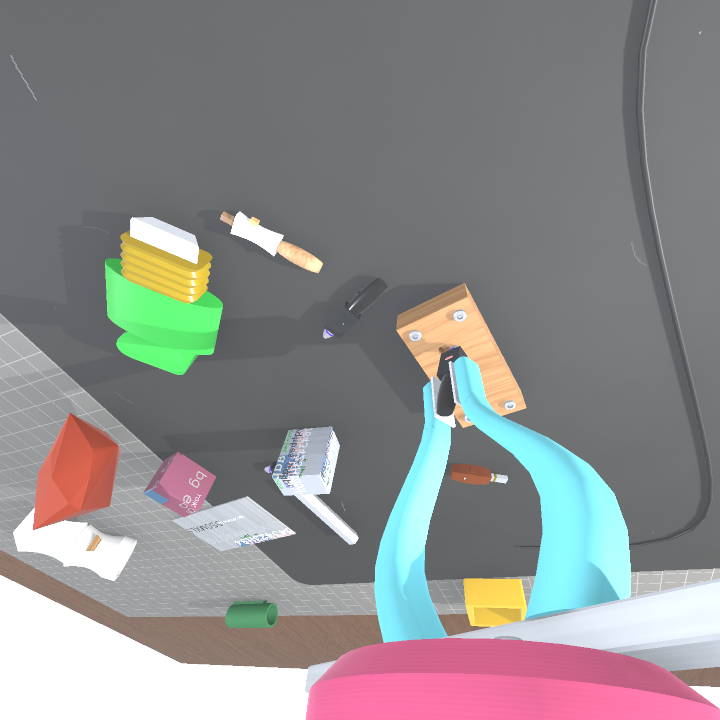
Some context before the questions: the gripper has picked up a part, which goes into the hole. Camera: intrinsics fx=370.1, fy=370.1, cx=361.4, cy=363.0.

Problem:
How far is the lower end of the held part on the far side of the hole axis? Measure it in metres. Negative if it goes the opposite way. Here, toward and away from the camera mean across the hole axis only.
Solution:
-0.0015
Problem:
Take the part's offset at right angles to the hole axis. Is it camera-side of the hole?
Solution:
Yes.
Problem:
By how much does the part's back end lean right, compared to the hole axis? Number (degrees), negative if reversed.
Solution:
-9.3
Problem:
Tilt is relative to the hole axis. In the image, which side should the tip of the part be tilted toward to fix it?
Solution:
Left
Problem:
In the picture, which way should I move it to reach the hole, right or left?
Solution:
left
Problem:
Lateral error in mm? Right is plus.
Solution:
4.2 mm
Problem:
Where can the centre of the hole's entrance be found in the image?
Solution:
(444, 350)
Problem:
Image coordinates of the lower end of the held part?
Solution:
(455, 347)
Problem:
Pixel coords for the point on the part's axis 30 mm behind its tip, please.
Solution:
(447, 397)
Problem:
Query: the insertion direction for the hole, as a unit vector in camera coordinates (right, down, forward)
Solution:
[0.12, -0.62, 0.78]
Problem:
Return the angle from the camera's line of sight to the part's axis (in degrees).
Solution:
35.2°
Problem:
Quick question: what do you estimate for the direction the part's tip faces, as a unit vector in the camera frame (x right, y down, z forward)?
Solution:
[0.28, -0.60, 0.75]
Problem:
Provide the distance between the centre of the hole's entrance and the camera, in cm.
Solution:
15.3 cm
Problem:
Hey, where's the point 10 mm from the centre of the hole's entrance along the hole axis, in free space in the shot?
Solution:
(446, 366)
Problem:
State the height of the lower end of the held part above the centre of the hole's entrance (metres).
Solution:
0.0003 m
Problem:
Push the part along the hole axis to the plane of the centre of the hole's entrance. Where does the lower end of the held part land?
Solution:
(455, 346)
